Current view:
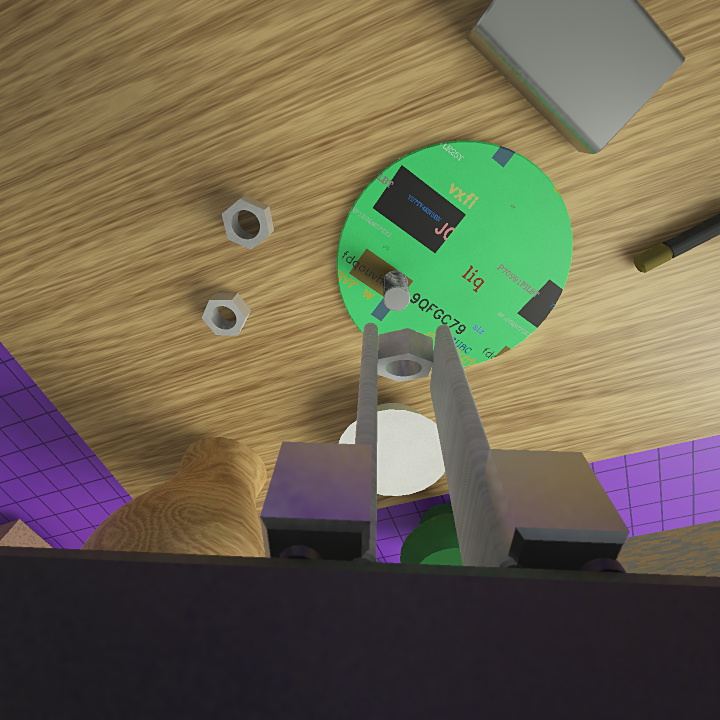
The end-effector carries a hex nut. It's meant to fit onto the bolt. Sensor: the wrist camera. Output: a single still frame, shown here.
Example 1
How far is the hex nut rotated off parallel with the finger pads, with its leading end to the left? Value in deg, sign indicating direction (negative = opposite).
0
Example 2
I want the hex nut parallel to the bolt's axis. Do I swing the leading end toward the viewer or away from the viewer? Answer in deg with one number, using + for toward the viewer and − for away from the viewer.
-32
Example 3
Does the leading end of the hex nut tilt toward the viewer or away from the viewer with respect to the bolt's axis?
toward
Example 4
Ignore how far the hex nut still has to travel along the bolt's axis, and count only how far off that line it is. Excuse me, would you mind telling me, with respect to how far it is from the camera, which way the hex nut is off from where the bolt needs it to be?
Too far from the camera
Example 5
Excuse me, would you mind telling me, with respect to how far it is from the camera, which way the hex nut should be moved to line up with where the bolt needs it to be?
Nearer the camera
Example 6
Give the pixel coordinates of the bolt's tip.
(396, 299)
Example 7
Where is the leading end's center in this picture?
(403, 343)
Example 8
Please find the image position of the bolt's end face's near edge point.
(395, 287)
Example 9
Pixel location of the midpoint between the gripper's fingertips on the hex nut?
(404, 358)
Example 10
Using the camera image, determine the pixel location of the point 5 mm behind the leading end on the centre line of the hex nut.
(403, 357)
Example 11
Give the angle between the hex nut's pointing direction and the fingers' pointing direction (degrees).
32 degrees
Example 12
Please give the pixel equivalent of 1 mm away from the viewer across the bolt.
2.6
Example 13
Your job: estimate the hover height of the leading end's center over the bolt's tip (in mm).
31.1 mm
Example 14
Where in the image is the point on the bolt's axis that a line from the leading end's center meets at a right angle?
(400, 338)
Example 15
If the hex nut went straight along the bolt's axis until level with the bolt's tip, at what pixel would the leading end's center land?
(399, 303)
